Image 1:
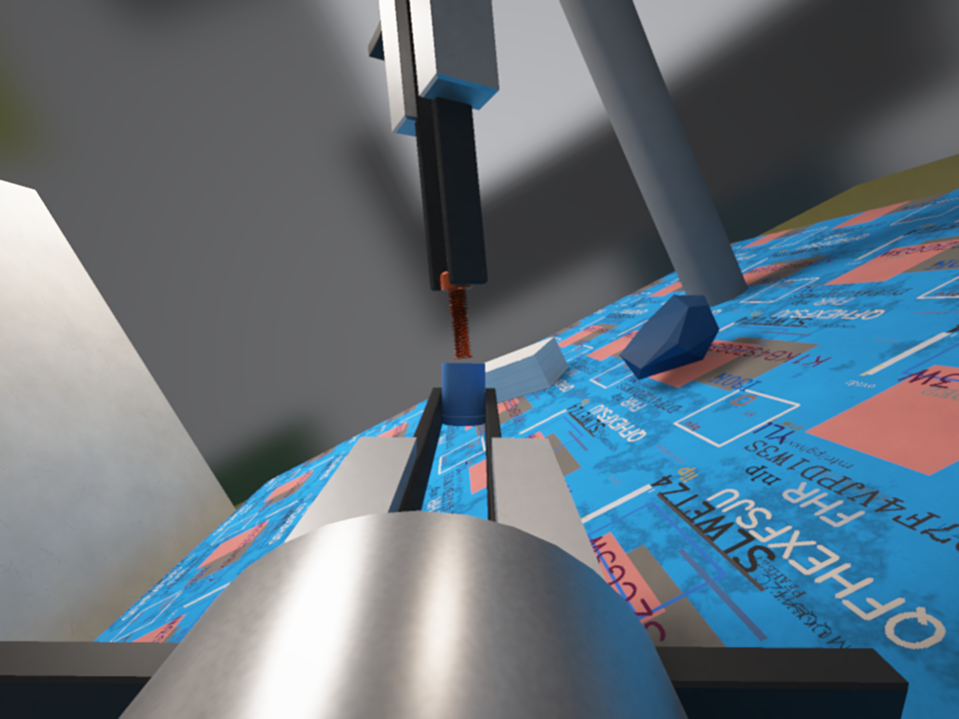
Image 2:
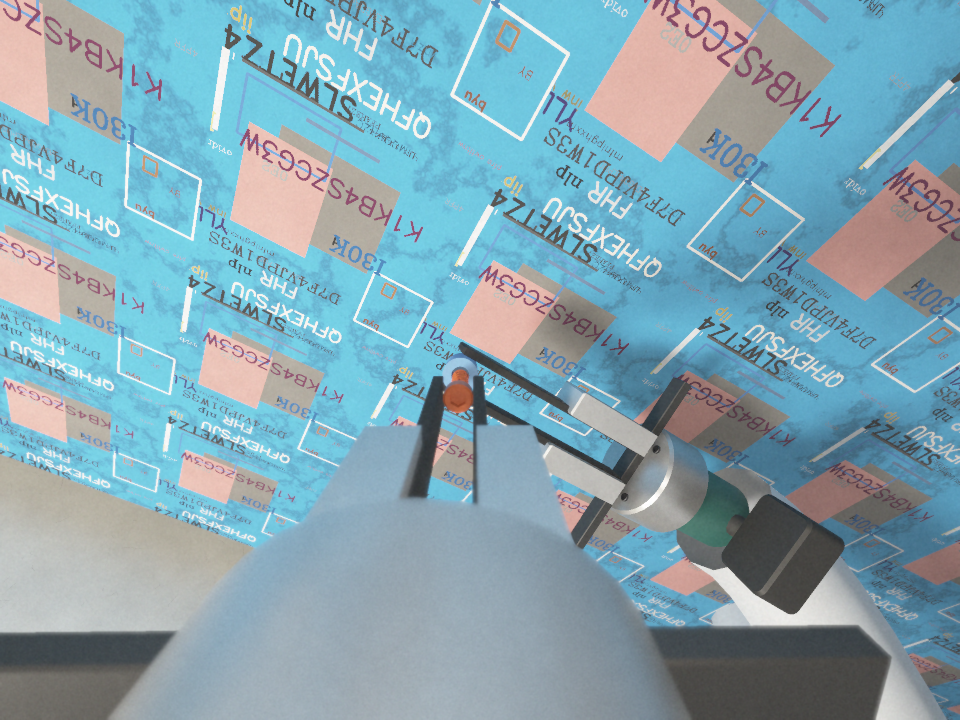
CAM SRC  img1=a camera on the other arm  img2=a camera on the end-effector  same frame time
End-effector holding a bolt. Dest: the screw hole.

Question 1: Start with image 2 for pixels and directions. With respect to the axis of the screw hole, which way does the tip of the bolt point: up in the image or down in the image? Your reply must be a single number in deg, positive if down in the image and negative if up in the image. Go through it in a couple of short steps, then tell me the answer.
Tip at (460, 376)
30 mm back along its center line: (458, 395)
If it were straight, that would be at (458, 387)
The difference has a component of 8.1 px down in the image
At about 2.37 px/mm, that's 8.1 / 2.37 = 3.4 mm
Its rear end leans asin(3.4 / 30) = 7° that way, so its tip points up in the image
Answer: -7
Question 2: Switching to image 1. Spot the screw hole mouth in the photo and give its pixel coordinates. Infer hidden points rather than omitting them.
(463, 363)
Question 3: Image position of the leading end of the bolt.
(463, 358)
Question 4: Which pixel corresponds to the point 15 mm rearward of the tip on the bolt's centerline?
(460, 321)
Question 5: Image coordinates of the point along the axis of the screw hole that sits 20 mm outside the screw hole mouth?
(464, 314)
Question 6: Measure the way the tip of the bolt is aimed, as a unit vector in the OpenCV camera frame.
[0.09, 1.00, 0.04]
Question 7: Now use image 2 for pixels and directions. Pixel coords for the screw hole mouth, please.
(460, 375)
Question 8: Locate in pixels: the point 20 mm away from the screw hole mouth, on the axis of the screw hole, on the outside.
(459, 382)
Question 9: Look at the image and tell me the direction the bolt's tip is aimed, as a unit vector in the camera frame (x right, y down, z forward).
[-0.01, -0.23, 0.97]
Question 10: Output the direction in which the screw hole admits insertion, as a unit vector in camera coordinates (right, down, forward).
[-0.02, -0.11, 0.99]
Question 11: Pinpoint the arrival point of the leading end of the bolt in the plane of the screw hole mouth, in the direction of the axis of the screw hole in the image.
(460, 376)
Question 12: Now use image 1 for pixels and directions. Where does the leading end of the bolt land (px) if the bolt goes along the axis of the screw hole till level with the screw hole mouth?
(463, 363)
